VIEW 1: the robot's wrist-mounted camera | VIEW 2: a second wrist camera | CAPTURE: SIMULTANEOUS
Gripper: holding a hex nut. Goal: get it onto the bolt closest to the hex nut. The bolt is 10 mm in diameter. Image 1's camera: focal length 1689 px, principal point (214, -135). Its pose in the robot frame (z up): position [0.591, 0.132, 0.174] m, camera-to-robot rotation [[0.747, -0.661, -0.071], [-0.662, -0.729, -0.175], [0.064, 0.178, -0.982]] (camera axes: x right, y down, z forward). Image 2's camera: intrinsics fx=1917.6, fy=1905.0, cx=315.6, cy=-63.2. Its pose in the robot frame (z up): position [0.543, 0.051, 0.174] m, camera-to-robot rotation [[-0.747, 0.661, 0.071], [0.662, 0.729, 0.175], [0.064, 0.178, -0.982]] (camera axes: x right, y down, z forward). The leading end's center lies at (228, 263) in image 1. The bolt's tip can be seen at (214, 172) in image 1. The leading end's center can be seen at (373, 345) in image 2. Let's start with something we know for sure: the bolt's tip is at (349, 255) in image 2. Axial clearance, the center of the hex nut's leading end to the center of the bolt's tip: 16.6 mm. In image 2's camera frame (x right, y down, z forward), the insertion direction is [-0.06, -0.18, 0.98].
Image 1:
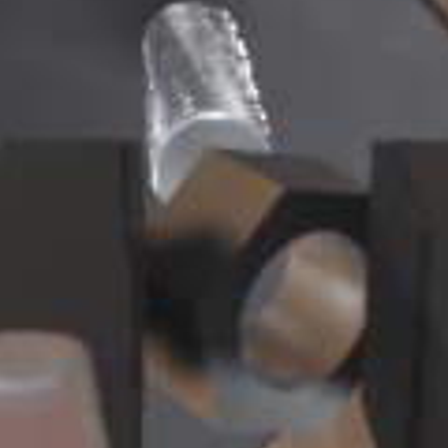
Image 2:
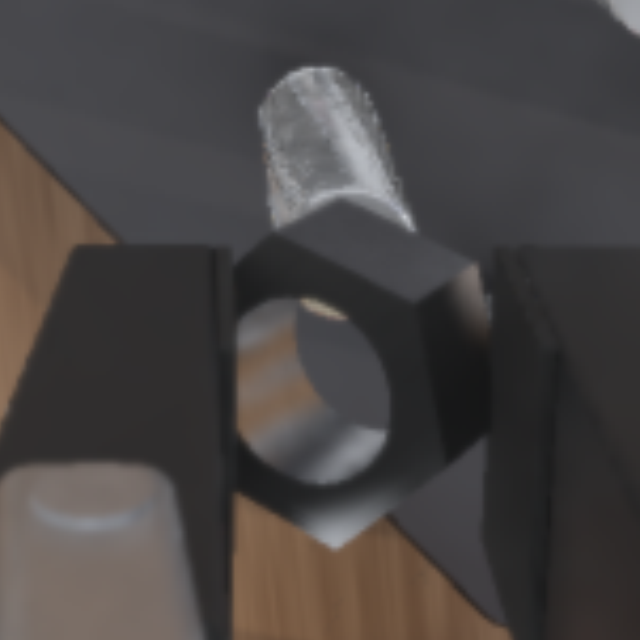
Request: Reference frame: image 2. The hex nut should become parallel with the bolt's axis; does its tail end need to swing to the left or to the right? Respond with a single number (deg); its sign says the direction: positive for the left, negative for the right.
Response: -31
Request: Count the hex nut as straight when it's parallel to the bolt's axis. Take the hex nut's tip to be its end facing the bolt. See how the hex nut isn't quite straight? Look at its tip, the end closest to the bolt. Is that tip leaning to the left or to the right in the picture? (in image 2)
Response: Right
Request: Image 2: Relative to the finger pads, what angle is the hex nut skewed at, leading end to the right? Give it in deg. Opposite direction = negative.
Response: 32
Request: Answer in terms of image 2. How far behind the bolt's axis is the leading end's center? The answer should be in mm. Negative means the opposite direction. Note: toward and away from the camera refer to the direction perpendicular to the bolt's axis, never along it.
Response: 0
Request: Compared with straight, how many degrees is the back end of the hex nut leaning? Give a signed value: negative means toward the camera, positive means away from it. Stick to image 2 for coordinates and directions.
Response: -11°
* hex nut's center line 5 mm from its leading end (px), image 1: (273, 291)
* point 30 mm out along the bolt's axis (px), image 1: (245, 348)
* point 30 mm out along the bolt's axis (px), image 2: (395, 447)
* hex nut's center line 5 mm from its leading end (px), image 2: (333, 371)
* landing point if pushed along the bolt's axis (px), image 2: (350, 251)
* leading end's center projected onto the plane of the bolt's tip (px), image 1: (213, 176)
